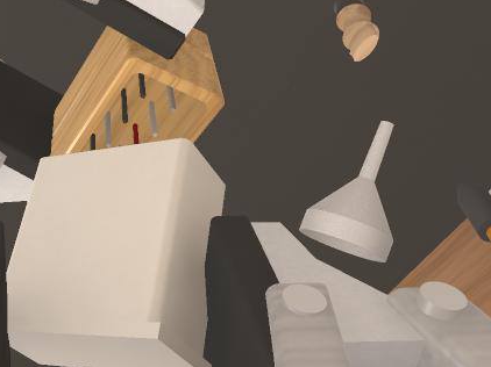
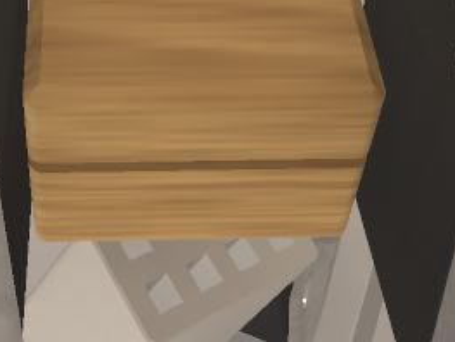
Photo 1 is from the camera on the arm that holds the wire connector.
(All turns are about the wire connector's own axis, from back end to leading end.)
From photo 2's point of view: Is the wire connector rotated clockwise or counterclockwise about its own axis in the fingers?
Clockwise

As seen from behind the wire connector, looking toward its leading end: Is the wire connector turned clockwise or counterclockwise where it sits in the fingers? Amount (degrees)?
Counterclockwise, 35 degrees

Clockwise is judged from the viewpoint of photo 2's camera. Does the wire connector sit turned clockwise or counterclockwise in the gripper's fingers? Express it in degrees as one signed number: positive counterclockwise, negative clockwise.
-35

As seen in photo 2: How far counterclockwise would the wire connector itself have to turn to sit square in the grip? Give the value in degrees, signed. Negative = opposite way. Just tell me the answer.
35
